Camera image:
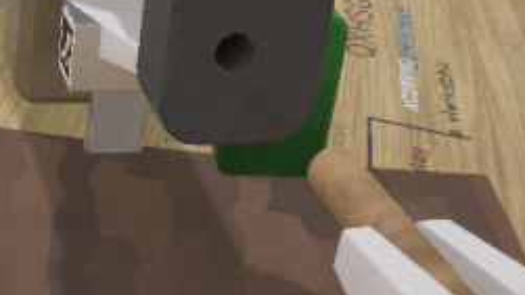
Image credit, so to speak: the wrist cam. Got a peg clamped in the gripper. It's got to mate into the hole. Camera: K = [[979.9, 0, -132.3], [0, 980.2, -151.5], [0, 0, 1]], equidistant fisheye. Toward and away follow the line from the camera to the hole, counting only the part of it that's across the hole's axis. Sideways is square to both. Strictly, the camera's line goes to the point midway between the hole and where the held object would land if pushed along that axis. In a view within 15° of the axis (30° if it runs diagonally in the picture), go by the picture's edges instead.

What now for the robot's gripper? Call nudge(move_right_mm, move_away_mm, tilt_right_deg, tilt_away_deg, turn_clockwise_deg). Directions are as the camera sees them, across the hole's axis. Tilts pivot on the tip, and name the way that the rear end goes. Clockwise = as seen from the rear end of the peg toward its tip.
nudge(0.0, -0.1, 0, 0, 0)
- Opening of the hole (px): [234, 53]
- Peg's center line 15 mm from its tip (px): [380, 228]
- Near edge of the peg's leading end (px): [318, 153]
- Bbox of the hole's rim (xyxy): [214, 33, 254, 72]
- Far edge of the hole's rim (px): [245, 66]
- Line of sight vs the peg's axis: 40°
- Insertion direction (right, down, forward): [0.02, -0.19, 0.98]
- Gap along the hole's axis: 39.5 mm
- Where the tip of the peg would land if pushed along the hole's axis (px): [234, 53]
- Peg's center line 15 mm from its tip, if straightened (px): [379, 227]
